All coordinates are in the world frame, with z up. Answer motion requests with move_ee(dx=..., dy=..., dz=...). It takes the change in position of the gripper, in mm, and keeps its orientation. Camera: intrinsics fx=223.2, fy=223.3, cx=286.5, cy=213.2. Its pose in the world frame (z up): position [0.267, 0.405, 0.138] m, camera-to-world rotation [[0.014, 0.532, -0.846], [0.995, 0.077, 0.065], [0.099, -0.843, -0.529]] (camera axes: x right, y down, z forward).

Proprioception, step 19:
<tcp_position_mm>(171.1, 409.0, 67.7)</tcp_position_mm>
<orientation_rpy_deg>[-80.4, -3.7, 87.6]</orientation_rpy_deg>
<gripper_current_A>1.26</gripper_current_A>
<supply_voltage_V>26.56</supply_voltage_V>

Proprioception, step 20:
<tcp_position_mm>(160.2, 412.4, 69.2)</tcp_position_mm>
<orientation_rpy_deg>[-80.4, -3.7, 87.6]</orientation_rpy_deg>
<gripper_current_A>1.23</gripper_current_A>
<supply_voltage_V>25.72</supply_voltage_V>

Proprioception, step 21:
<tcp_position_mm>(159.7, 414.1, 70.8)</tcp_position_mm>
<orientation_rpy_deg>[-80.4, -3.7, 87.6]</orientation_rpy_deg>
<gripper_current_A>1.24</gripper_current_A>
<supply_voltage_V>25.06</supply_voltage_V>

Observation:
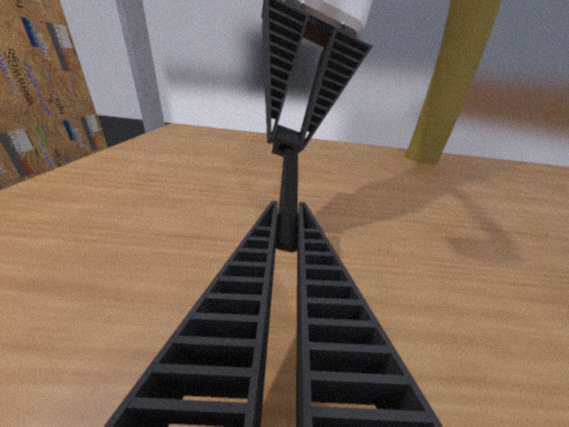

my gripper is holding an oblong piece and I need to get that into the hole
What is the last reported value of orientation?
[-80.4, -3.7, 87.6]

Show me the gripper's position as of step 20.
(160.2, 412.4, 69.2)

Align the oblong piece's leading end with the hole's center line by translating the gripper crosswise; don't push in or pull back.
move_ee(dx=0.1, dy=-4.2, dz=0.4)

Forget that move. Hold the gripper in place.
move_ee(dx=0.0, dy=0.0, dz=0.0)
